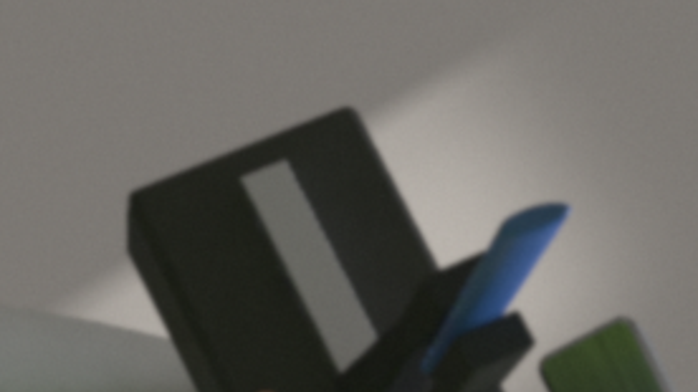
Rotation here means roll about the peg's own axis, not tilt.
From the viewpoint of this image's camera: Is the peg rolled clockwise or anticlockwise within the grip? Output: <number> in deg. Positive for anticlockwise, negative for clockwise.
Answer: -6

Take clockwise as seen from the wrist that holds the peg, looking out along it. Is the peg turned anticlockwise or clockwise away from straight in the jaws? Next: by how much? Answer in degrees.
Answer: 6 degrees anticlockwise
